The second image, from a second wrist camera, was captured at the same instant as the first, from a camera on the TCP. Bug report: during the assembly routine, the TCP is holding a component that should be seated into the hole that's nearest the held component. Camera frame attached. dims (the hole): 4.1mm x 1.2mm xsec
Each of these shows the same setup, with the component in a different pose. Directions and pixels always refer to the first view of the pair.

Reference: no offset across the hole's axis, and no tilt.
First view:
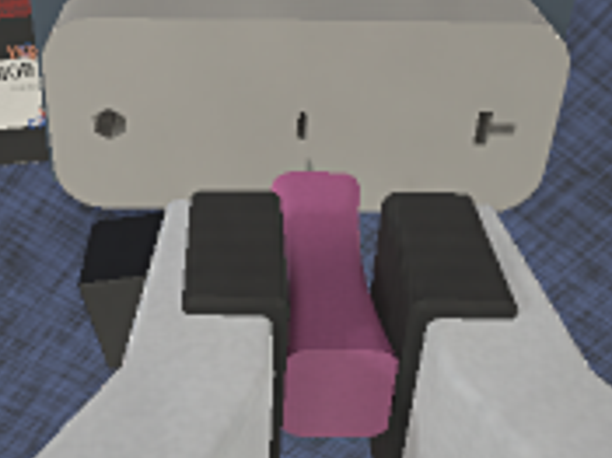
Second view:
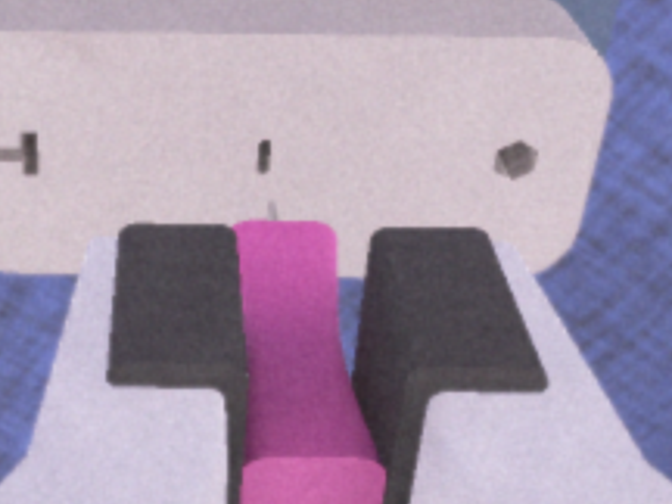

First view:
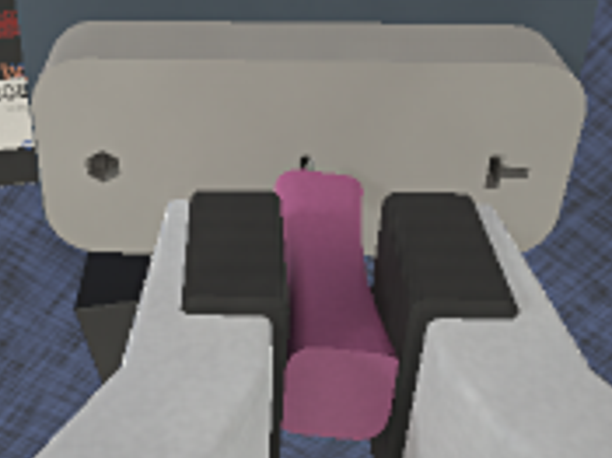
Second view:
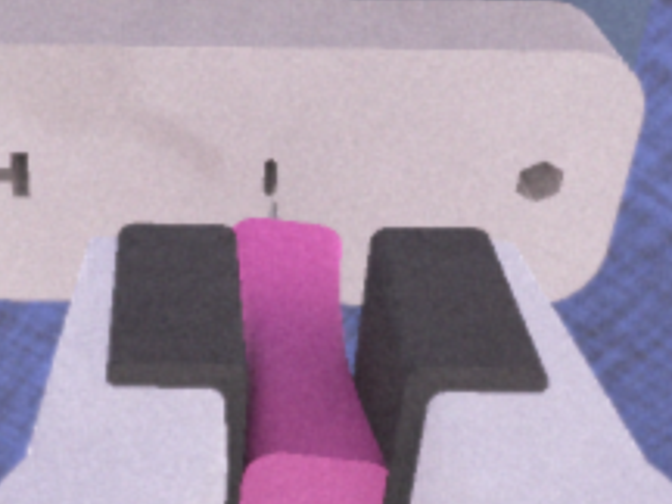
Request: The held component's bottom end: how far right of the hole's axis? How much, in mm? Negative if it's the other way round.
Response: +0.4

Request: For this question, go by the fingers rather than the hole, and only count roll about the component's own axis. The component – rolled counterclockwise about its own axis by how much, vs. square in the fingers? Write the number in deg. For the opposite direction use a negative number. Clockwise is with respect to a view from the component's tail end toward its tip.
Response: -7.6

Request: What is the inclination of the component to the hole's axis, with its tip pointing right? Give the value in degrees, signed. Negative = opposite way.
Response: +0.1

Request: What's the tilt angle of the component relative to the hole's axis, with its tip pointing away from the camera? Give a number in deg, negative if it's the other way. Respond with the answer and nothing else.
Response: -0.3

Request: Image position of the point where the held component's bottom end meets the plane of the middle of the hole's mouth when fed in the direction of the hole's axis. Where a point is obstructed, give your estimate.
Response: [306, 155]

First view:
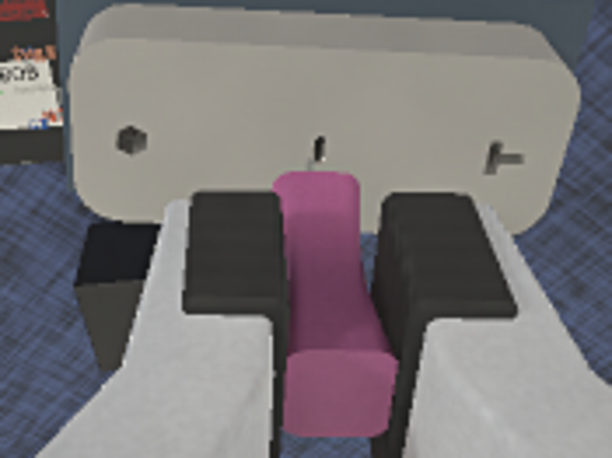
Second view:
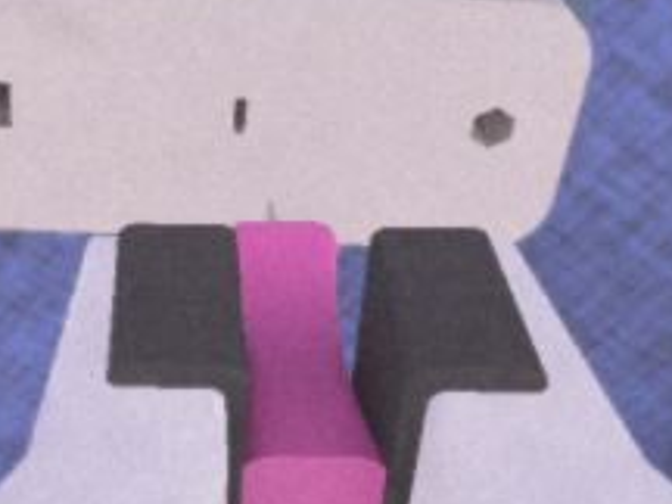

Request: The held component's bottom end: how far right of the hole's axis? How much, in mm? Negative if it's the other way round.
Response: -1.6

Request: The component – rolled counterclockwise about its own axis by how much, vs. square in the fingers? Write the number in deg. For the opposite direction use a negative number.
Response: 0.0

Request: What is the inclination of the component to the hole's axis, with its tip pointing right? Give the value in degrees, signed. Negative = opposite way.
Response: +0.1

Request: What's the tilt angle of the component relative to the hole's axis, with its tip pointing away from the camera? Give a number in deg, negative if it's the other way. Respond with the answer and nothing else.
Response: -0.1

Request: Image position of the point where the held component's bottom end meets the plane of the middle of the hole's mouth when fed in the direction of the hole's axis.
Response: [302, 122]

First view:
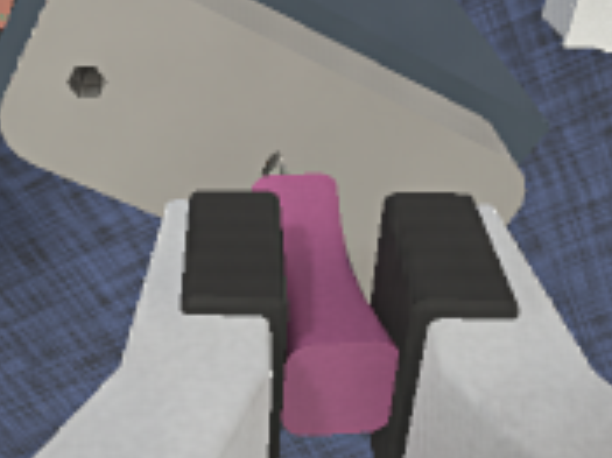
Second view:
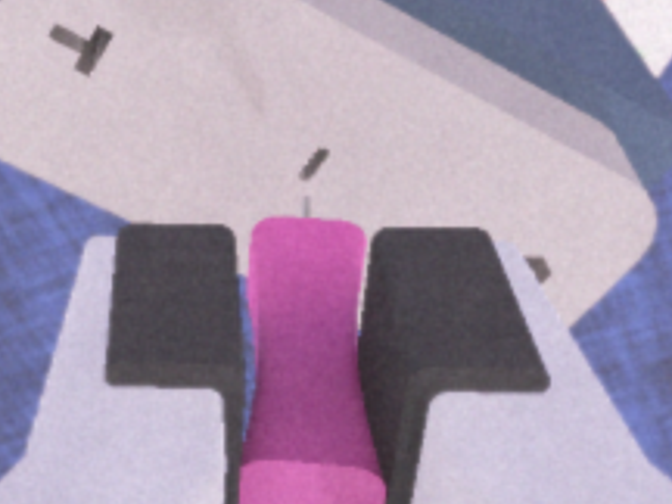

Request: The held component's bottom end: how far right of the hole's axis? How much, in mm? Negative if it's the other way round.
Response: +1.2

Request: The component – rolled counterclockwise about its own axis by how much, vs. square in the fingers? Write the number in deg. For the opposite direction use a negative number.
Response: +0.1

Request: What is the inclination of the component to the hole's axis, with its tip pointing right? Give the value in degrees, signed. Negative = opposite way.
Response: -2.9

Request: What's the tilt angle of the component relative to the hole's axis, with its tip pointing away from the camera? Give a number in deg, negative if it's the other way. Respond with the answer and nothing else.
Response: +0.5

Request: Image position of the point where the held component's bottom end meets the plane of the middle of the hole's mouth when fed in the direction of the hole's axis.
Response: [278, 153]
